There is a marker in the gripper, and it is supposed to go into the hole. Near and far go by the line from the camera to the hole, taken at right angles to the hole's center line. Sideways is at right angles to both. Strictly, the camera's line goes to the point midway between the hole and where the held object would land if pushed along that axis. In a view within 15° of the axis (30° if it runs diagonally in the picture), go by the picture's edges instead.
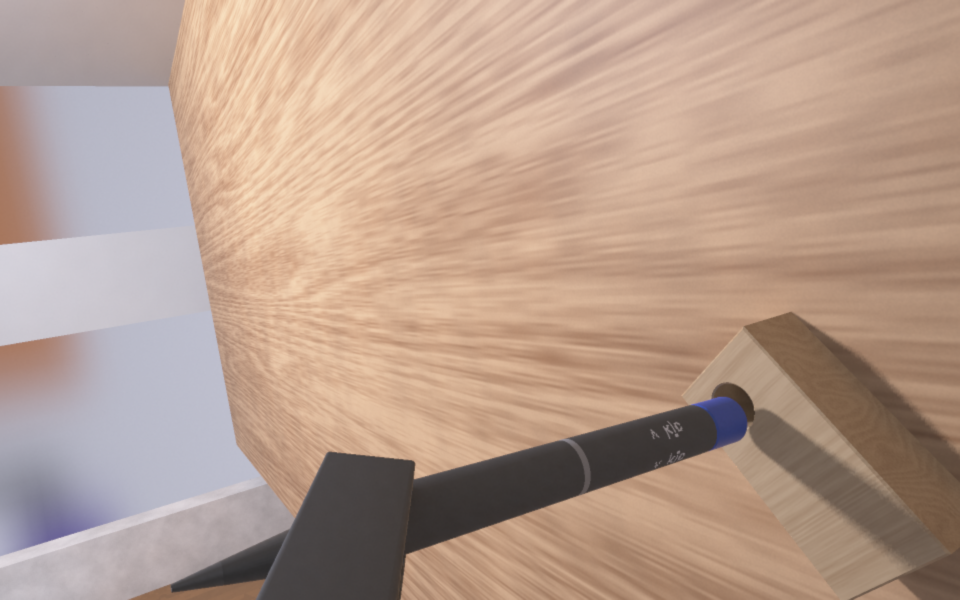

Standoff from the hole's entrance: 6.8 mm

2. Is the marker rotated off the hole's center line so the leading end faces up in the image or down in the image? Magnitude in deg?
Down, 4°

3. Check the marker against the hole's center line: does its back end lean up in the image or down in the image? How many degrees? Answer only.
Up, 4°
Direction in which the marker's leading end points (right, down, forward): [0.84, -0.08, 0.54]
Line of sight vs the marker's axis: 38°

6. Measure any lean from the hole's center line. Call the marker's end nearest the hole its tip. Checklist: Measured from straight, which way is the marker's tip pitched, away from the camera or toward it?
The tip is pitched 4° away from the camera.

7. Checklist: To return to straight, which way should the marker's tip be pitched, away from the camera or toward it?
The tip should be pitched 4° toward the camera.
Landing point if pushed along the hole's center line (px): (744, 412)
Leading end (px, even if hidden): (728, 418)

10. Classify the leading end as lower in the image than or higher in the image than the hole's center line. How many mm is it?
Lower, 2.6 mm

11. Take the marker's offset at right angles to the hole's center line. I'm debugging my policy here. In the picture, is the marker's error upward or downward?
Downward
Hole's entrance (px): (732, 406)

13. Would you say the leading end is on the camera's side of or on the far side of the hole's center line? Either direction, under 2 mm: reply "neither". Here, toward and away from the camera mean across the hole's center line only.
Camera's side
